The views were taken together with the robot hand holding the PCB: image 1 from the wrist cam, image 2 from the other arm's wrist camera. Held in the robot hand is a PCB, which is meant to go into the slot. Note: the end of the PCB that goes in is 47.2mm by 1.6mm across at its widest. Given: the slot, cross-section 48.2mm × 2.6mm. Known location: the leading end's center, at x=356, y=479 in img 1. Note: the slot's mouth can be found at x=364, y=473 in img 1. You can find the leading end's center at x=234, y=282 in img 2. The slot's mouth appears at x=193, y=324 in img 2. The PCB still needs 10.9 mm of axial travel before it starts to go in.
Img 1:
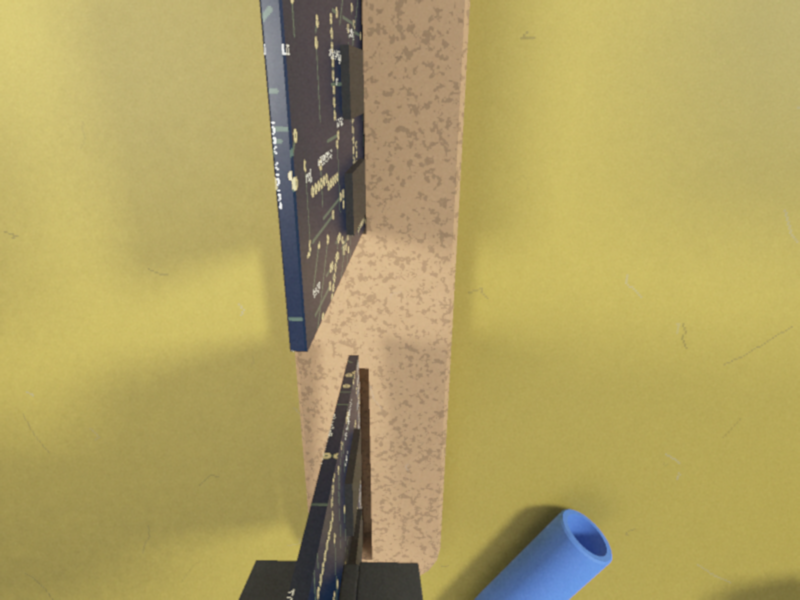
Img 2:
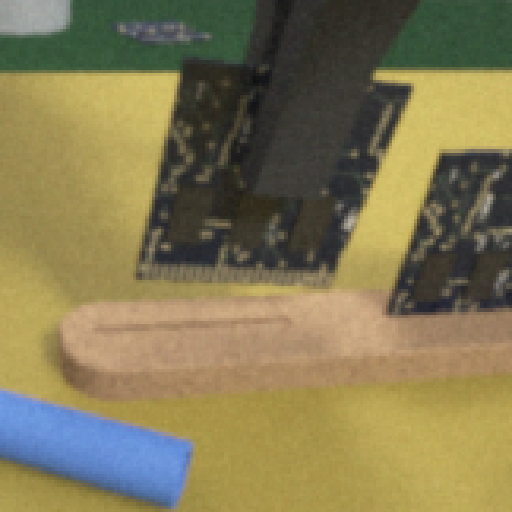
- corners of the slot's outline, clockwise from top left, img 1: x=354, y=367, x=369, y=368, x=372, y=560, x=360, y=559
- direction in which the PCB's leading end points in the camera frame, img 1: [0.01, -0.31, 0.95]
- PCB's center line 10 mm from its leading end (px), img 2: x=247, y=243
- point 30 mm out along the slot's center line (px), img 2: x=213, y=203
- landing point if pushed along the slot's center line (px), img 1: x=364, y=439
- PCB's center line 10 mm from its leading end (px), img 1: x=350, y=520
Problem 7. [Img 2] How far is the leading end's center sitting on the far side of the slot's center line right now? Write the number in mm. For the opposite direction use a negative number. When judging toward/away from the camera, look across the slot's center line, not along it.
3
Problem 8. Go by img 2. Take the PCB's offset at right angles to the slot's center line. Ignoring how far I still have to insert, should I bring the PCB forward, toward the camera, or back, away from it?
I should bring it forward.
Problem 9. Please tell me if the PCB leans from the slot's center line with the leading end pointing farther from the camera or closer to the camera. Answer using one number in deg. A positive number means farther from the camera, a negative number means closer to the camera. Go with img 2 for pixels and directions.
1
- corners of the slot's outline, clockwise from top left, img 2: x=91, y=327, x=287, y=316, x=291, y=322, x=93, y=333
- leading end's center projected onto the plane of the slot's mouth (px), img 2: x=226, y=322
